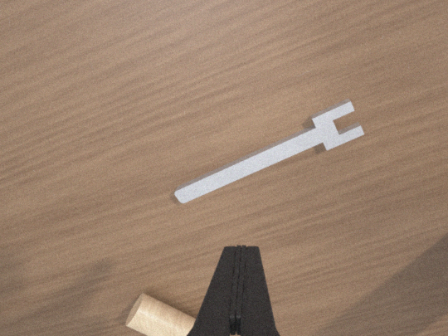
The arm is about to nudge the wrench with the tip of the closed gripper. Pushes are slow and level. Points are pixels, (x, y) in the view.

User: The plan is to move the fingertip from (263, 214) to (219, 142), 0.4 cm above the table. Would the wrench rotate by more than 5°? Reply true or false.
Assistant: true
